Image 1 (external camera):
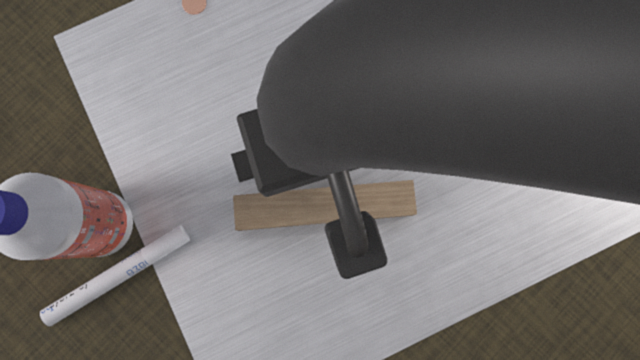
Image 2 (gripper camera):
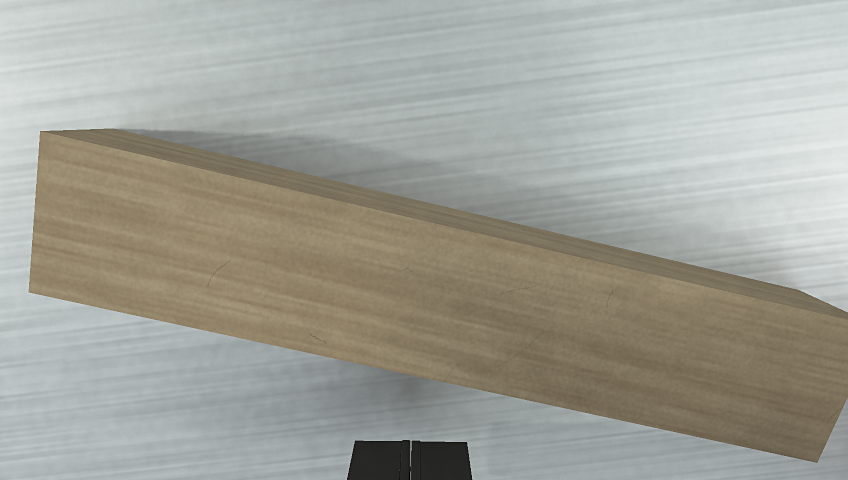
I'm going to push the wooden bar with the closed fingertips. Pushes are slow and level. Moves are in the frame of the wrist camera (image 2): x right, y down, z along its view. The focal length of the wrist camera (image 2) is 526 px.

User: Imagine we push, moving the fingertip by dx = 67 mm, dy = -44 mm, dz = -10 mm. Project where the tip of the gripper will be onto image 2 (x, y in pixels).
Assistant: [740, 271]

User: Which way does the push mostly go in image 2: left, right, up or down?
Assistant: right

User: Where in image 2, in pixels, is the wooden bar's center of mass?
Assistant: [455, 291]

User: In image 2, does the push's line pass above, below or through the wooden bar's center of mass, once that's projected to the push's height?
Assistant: Below it

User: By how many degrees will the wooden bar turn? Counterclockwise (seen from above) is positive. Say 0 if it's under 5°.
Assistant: 24
